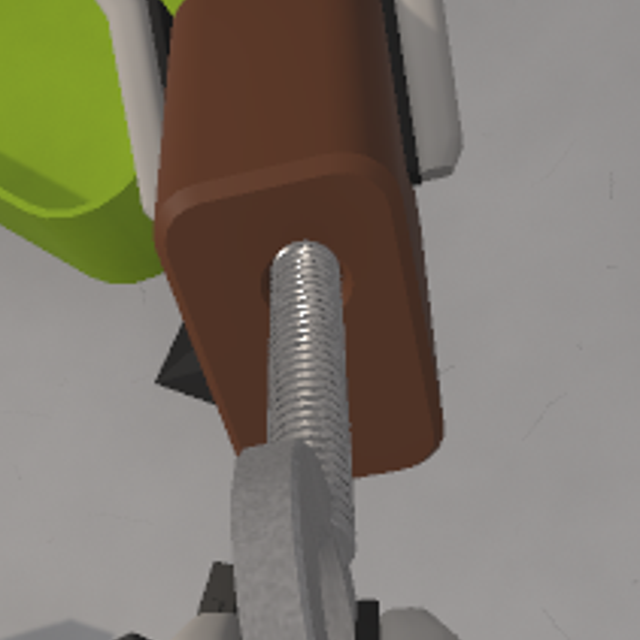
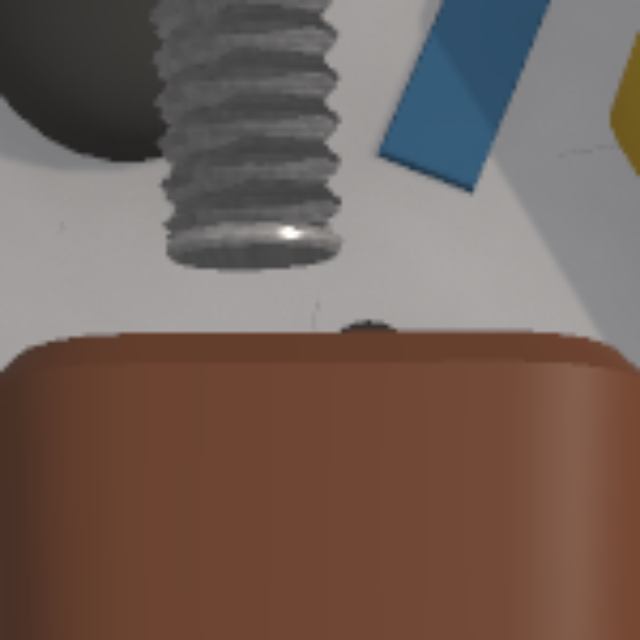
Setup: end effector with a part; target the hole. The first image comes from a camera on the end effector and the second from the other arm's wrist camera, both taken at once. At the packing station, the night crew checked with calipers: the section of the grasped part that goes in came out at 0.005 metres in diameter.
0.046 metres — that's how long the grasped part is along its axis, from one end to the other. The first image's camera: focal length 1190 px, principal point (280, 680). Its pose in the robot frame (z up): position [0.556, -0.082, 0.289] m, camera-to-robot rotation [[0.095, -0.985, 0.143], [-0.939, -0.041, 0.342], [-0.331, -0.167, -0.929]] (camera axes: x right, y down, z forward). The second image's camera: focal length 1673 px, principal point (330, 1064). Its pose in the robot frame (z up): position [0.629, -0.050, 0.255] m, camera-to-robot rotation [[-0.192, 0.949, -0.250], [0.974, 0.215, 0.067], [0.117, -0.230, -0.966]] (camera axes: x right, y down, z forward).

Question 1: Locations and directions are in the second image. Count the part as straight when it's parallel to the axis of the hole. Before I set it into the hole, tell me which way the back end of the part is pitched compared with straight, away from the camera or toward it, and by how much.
Toward the camera by 8°
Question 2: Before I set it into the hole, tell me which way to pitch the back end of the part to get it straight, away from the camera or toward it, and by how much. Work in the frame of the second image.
Away from the camera by 8°
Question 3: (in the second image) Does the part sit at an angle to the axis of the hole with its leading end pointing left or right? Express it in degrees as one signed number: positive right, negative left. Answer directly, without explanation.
2
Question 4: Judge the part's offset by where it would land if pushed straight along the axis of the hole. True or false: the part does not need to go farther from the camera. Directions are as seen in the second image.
False
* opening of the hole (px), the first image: (306, 285)
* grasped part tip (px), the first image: (305, 271)
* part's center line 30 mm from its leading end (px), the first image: (310, 553)
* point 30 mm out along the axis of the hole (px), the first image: (314, 602)
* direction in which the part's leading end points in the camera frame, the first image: [0.00, -0.74, 0.68]
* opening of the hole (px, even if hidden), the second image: (283, 408)
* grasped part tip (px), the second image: (254, 257)
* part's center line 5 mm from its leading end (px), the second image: (245, 50)
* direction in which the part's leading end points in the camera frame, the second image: [0.03, 0.95, 0.30]
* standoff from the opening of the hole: 3.2 mm
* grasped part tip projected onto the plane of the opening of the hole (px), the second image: (255, 380)
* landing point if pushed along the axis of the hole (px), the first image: (304, 243)
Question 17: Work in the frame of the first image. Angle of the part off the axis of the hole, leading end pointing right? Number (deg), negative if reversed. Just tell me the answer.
0
